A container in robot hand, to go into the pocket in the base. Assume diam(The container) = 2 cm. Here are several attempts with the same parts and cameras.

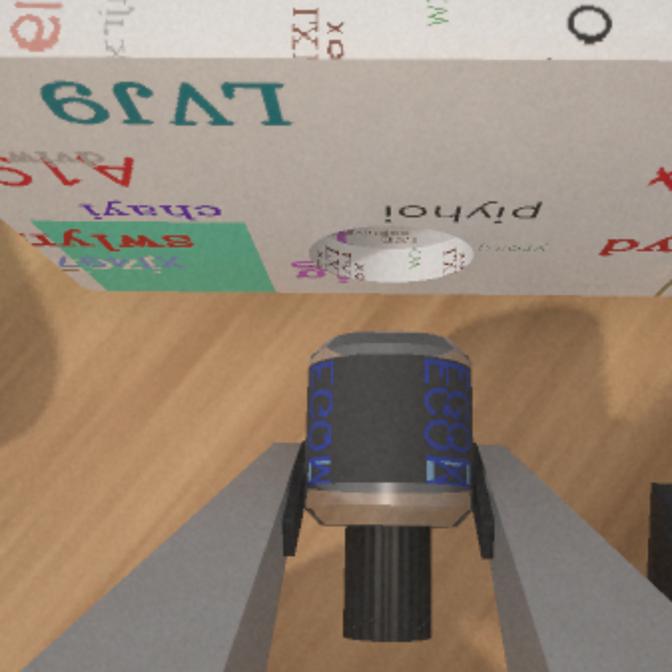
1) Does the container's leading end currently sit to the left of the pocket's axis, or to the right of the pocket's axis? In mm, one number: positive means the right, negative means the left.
0.0
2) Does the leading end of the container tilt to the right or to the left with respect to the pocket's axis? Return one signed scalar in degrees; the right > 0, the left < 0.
0.0
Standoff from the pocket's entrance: 11.8 mm

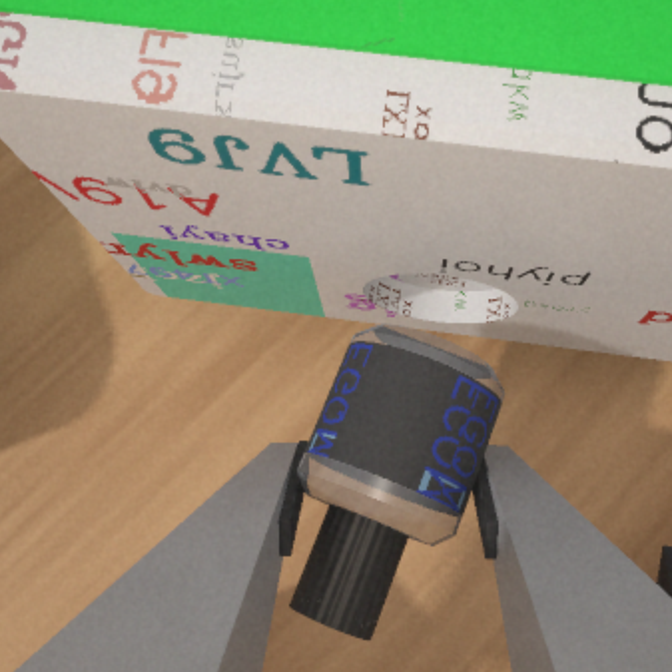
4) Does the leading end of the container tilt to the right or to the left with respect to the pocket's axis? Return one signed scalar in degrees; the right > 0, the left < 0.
13.7
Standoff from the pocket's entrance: 9.0 mm

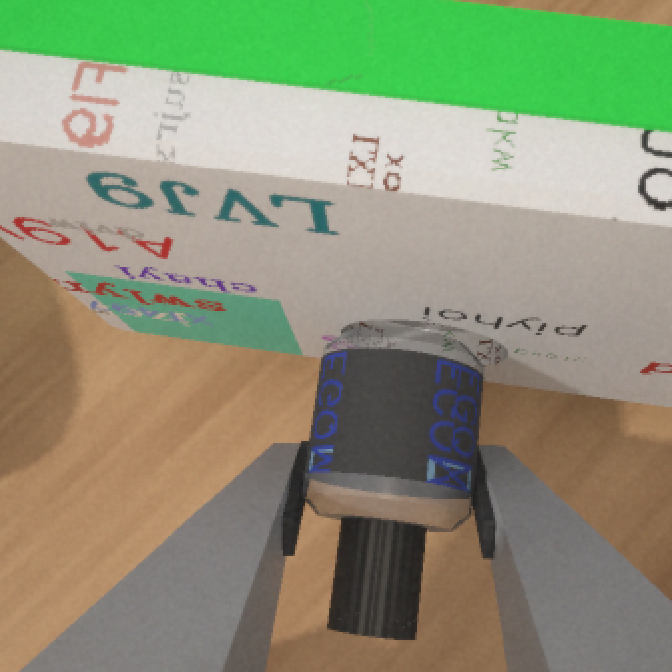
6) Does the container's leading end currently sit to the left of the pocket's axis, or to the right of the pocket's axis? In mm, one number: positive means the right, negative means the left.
-2.4
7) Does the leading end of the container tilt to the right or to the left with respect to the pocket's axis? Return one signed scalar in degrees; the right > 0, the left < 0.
-1.3
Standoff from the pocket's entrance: 0.4 mm

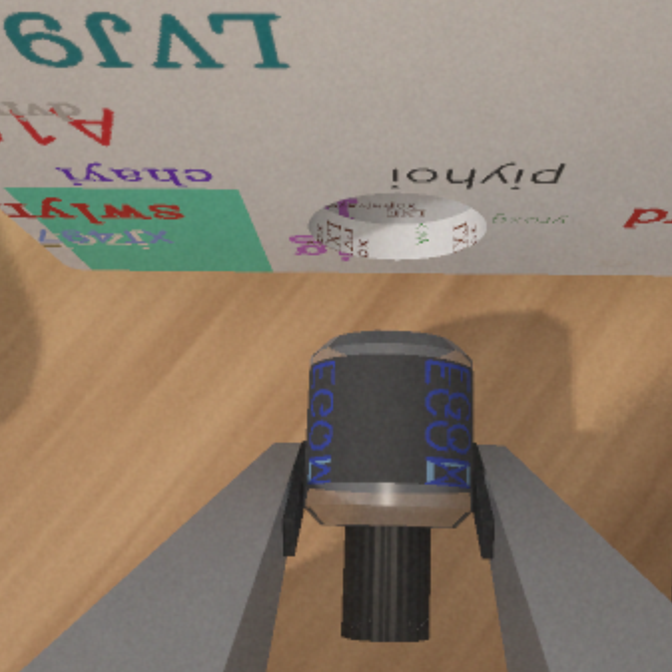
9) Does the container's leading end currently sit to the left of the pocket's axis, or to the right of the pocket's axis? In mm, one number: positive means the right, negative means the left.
-0.5
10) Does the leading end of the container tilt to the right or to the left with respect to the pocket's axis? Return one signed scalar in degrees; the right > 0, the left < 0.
0.7
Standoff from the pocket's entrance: 12.2 mm

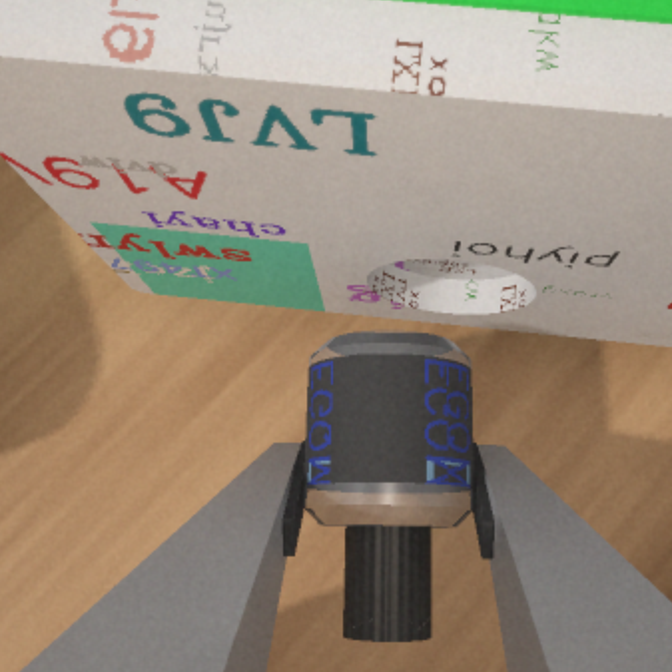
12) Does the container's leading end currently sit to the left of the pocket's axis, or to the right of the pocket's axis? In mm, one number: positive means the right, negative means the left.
-6.8
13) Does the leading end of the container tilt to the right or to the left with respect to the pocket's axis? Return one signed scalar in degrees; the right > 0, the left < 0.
-5.4
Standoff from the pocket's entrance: 7.7 mm

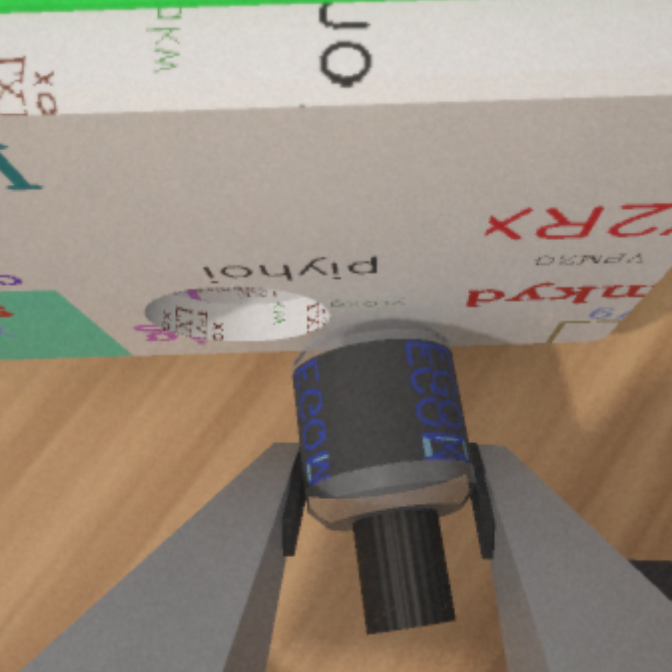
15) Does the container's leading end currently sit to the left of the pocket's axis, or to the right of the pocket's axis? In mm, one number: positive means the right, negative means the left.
15.7
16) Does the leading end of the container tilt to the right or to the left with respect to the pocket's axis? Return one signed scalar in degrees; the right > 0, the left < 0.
-6.2
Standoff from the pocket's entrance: 1.3 mm
